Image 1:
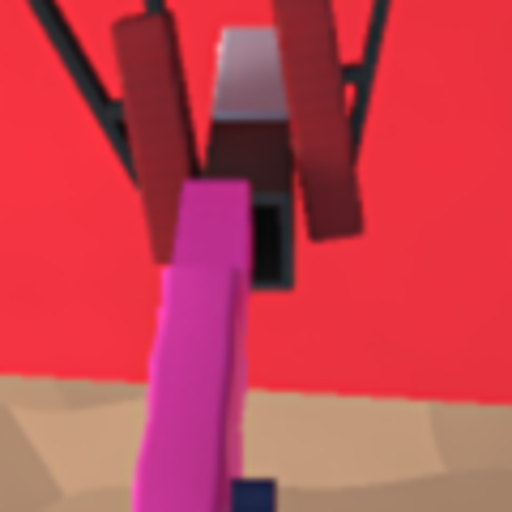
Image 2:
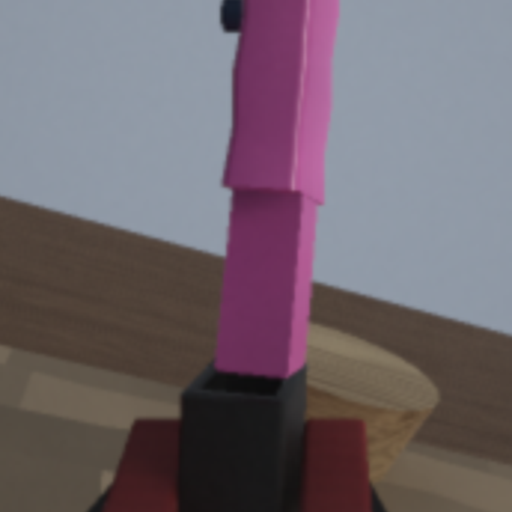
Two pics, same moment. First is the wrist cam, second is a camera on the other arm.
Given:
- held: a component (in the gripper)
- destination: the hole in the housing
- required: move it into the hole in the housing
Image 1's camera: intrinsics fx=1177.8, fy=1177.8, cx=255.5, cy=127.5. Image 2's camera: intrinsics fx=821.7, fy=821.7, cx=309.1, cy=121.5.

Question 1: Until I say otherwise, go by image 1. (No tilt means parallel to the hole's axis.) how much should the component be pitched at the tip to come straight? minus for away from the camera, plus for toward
-11°
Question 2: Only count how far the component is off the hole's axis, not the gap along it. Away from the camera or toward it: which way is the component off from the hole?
toward
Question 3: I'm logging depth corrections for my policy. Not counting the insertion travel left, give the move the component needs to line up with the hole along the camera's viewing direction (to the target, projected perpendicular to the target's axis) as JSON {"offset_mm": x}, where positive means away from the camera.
{"offset_mm": 5.7}
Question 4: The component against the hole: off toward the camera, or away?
toward the camera
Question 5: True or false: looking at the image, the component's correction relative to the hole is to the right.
True
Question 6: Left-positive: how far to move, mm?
-3.4 mm
